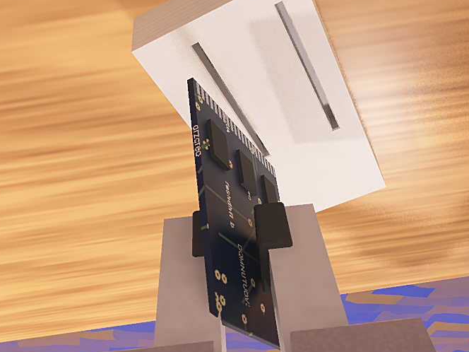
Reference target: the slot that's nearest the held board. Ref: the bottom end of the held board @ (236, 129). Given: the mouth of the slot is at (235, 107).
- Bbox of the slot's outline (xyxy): [191, 42, 270, 157]
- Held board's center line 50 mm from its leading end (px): (262, 305)
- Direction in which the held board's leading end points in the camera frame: [-0.13, -0.88, 0.46]
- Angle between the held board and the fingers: 23 degrees
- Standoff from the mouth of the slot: 1.22 cm
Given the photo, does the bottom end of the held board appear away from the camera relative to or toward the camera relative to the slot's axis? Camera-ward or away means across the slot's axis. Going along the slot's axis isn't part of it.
Toward
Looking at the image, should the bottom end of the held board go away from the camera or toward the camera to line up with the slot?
Away
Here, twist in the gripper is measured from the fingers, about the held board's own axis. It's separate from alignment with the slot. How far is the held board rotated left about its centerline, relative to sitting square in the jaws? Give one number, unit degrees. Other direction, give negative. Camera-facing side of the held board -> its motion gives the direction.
+26
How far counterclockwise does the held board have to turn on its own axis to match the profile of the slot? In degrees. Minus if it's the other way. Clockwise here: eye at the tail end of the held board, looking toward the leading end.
-3
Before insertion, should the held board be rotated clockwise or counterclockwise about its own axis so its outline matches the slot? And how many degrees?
Clockwise, 3 degrees
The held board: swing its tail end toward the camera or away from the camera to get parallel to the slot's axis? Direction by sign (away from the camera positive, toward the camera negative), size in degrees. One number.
-9
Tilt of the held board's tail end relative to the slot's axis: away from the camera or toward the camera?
Away
